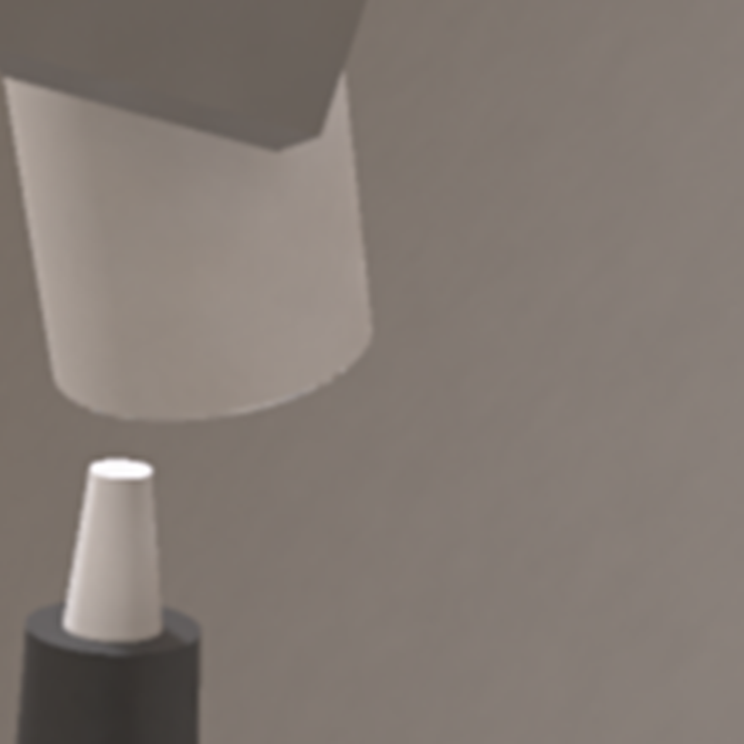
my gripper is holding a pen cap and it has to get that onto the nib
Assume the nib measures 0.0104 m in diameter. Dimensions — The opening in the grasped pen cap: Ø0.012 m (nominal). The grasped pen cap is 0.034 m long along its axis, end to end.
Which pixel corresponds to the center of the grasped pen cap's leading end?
(212, 355)
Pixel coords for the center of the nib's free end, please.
(121, 469)
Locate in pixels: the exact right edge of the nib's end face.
(151, 470)
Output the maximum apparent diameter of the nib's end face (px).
60 px
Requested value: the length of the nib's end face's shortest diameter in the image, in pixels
15 px
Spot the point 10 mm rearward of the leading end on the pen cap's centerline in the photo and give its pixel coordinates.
(186, 165)
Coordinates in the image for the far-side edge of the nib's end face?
(121, 461)
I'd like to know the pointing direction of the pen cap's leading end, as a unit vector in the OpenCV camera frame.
[0.19, 0.86, 0.48]
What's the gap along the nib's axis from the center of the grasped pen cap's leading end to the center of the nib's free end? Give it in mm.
6.9 mm
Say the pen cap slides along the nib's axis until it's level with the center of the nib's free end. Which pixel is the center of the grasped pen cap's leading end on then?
(203, 489)
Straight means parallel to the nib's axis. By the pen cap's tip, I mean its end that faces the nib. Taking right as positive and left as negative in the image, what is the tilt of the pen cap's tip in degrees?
11°
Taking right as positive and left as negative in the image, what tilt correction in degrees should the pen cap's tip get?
-11°
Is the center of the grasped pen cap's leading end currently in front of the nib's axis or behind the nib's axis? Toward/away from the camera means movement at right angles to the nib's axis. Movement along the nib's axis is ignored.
In front
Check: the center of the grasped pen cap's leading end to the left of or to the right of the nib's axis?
Right
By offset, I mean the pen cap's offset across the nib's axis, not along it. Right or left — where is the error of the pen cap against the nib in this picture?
Right
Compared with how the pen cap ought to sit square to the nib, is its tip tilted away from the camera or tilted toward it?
Away from the camera
